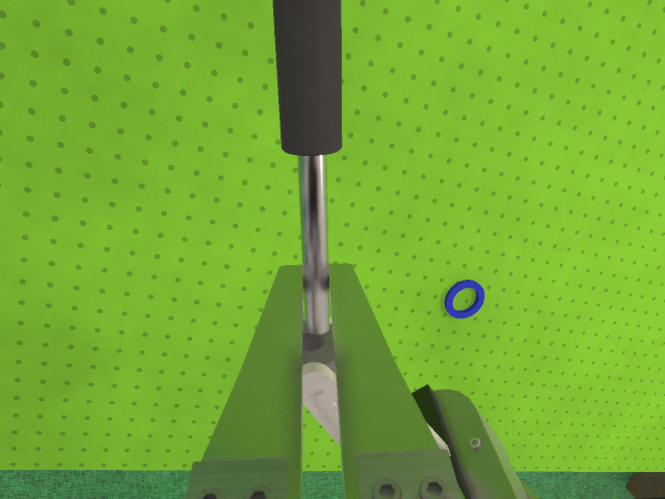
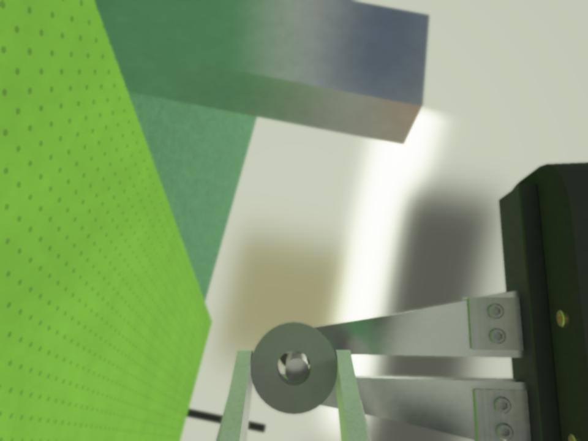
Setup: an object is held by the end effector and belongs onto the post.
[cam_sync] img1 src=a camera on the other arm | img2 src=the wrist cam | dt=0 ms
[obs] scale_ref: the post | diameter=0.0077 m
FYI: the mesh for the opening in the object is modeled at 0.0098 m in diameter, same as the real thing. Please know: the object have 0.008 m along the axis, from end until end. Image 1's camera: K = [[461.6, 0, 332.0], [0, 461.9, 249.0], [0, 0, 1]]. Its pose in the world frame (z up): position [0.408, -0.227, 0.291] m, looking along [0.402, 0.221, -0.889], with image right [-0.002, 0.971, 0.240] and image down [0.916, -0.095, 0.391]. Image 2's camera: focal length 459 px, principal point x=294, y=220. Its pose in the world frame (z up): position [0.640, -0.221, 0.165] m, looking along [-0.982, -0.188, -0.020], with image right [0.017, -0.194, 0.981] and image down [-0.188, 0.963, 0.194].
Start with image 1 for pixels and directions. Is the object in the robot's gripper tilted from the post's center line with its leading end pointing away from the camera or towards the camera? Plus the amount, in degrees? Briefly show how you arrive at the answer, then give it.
Leading end at x=309, y=341
10 mm back along its center line: x=310, y=367
If it were straight, that would be at x=310, y=367
The difference has a component of 0.0 px away from the camera
At about 1.99 px/mm, that's 0.0 / 1.99 = 0.0 mm
Its back end leans asin(0.0 / 10) = 0° that way
So: 0°
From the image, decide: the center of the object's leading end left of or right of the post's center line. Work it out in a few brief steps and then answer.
Leading end at x=309, y=341, post at x=317, y=327
Gap along the axis ≈ 6.1 mm
Pushed straight on, it lands at x=308, y=325
Its miss has a component of 9.2 px left
Scale that way ≈ 3.23 px/mm
Offset = 9.2 / 3.23 = 2.8 mm
So: Left
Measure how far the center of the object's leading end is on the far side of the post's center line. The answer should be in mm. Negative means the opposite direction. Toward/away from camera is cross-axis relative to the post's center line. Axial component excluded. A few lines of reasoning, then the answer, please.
Leading end at x=309, y=341, post at x=317, y=327
Gap along the axis ≈ 6.1 mm
Pushed straight on, it lands at x=308, y=325
Its miss has a component of 1.9 px away from the camera
Scale that way ≈ 1.83 px/mm
Offset = 1.9 / 1.83 = 1.0 mm
So: +1.0
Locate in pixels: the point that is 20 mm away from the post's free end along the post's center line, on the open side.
x=319, y=378
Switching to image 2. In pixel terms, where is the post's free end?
x=297, y=370
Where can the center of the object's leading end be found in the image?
x=293, y=364
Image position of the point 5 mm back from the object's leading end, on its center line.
x=293, y=366
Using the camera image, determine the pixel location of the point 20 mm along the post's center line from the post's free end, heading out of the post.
x=297, y=381
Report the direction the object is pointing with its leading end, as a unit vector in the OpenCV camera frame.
[0.00, 0.17, 0.99]
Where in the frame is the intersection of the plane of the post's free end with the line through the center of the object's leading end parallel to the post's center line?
x=293, y=361
